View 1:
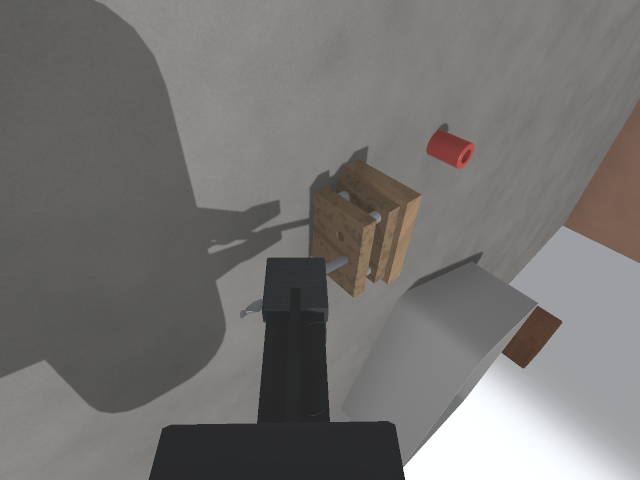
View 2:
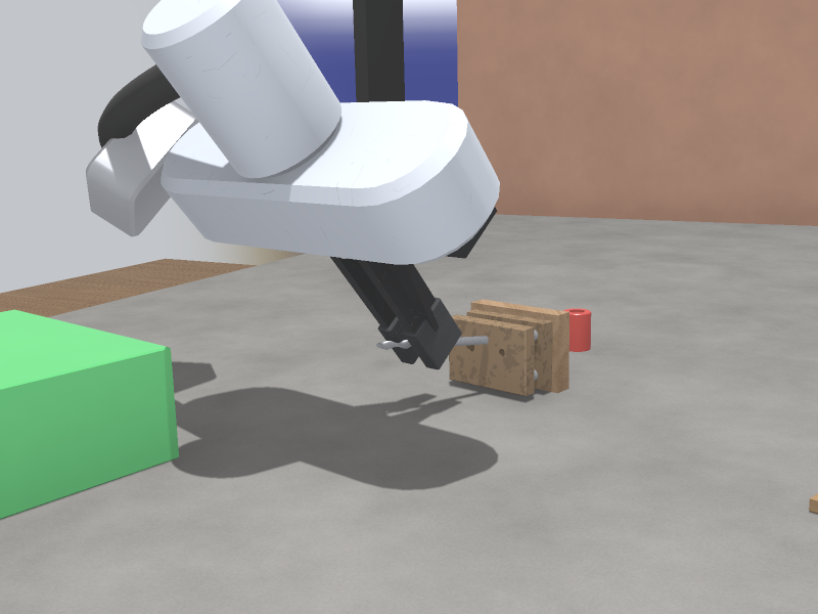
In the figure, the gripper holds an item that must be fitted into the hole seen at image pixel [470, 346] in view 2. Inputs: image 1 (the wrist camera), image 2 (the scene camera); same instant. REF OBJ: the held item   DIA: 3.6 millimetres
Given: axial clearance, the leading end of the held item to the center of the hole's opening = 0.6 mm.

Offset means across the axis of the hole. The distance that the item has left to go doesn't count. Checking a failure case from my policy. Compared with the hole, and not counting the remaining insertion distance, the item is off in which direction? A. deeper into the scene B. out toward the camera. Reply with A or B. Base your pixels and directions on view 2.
B

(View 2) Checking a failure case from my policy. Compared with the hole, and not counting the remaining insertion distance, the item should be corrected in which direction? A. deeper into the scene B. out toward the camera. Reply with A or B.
A

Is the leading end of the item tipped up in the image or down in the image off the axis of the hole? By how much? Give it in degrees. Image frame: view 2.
Down, 12°

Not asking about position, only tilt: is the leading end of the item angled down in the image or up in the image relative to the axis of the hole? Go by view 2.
Down

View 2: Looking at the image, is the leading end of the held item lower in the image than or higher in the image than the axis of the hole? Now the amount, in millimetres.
Higher, 1 mm

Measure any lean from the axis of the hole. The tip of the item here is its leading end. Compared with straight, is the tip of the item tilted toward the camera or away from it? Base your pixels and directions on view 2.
The tip is tilted 12° toward the camera.

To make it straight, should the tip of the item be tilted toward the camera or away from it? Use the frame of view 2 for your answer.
The tip should be tilted 12° away from the camera.
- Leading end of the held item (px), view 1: (345, 259)
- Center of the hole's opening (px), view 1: (340, 236)
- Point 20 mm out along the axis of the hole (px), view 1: (301, 258)
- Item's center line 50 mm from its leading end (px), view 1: (251, 309)
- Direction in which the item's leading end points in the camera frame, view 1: [0.65, -0.28, 0.70]
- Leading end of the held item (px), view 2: (486, 340)
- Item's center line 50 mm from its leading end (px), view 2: (387, 345)
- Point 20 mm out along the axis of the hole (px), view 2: (440, 356)
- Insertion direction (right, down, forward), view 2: [0.66, -0.17, 0.73]
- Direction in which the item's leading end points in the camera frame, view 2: [0.83, -0.02, 0.55]
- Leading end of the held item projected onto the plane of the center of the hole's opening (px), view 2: (487, 339)
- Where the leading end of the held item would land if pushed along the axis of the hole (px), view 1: (346, 258)

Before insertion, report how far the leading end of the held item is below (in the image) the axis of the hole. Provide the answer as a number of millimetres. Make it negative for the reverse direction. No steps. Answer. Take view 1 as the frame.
9

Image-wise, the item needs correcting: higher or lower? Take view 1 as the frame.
Higher
